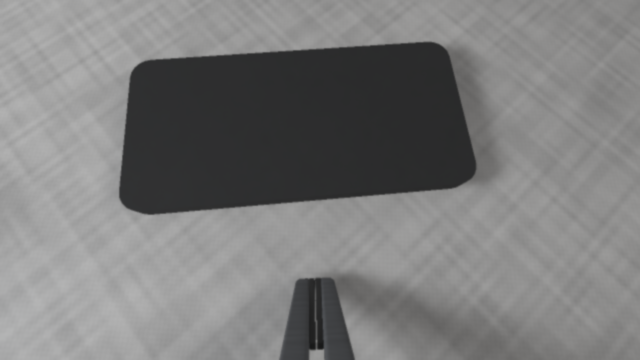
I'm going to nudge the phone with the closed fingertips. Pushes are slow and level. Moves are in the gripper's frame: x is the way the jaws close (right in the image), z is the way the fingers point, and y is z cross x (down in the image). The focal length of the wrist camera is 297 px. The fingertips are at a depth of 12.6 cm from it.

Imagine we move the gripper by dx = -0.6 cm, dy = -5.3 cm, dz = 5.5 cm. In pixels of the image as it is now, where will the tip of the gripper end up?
[299, 118]

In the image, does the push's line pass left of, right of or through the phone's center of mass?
Through it

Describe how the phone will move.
It slides along with almost no turn.
